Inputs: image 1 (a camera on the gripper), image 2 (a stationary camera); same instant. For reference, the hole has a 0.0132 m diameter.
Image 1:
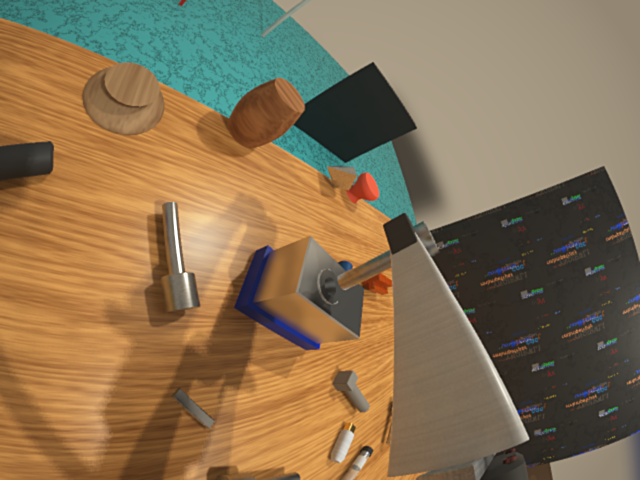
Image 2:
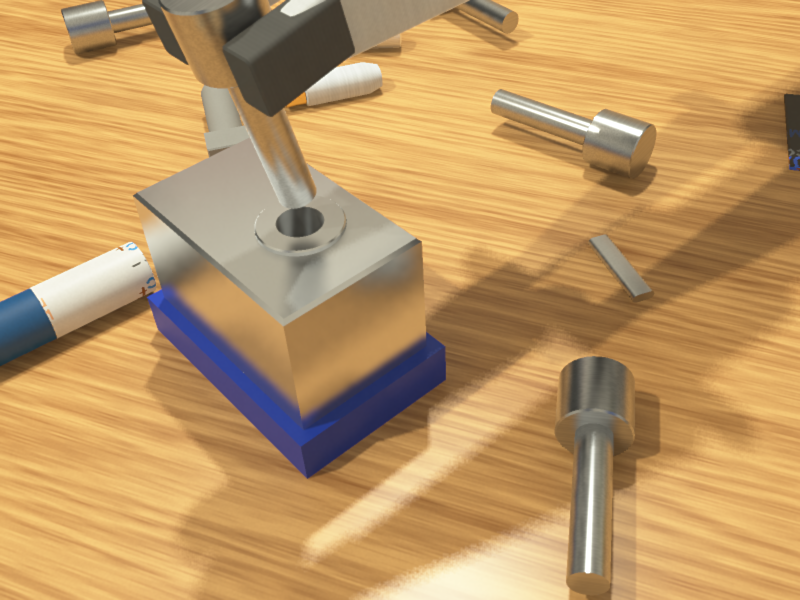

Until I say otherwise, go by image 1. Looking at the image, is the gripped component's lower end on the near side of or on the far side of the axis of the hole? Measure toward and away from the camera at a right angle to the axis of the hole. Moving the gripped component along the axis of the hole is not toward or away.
near side

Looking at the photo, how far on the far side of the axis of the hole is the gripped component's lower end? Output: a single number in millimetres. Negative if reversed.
-0.7

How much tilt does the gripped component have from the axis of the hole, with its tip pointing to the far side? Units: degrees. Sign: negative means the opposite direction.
-7.7

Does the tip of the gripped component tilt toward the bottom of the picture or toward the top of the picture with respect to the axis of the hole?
down

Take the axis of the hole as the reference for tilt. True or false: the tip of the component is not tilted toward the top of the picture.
True

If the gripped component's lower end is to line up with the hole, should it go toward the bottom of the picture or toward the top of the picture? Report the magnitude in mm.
down, 0.4 mm
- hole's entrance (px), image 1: (330, 286)
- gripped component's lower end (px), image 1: (341, 282)
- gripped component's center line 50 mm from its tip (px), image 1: (410, 248)
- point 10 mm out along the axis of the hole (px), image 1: (342, 283)
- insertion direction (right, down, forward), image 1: [-0.79, 0.30, 0.54]
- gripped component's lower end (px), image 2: (297, 194)
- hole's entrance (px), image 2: (300, 221)
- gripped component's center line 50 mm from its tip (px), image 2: (230, 38)
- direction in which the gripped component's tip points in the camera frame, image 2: [0.21, 0.59, 0.78]
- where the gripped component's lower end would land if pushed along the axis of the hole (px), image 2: (302, 222)
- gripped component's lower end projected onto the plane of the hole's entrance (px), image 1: (329, 286)

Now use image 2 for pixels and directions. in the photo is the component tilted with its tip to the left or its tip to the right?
right

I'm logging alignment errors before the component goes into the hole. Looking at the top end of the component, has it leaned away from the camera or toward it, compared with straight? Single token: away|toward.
toward

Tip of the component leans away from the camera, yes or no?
Yes
